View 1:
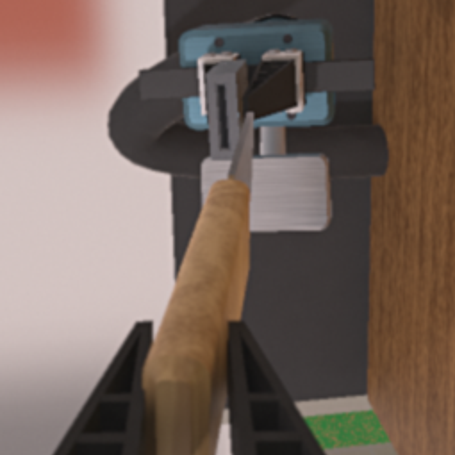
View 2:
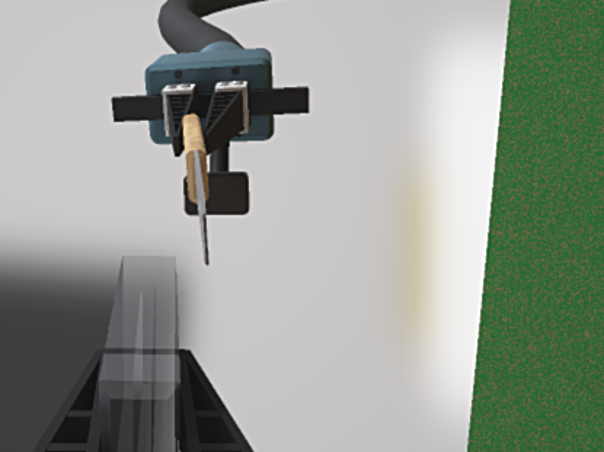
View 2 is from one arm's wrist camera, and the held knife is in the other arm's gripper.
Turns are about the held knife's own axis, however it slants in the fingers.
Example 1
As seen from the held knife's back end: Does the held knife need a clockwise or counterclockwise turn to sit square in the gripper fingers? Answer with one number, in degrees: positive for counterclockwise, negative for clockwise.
0
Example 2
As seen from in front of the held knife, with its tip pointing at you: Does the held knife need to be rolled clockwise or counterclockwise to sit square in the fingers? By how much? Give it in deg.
0°
